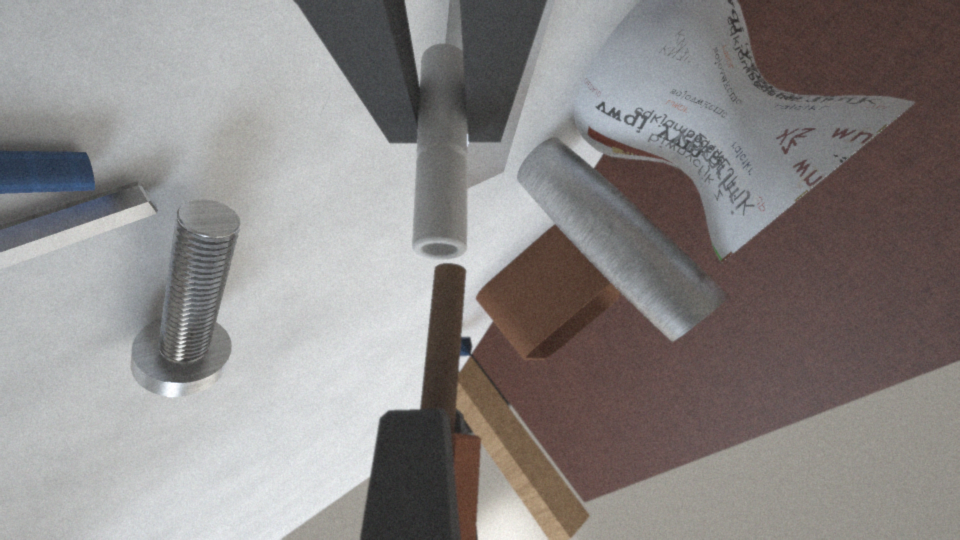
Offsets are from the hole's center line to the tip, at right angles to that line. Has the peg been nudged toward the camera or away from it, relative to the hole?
Away from it

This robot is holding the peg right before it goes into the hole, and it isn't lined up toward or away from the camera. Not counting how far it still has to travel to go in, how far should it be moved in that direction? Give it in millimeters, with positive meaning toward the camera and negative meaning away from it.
+8.0 mm

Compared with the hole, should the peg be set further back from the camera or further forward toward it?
Further forward

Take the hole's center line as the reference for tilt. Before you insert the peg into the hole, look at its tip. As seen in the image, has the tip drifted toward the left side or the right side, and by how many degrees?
The right side, 4 degrees

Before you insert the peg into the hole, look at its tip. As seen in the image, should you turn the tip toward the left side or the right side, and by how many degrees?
The left side, 4 degrees

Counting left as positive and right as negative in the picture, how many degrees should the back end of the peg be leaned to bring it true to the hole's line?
-4°

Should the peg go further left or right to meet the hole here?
left
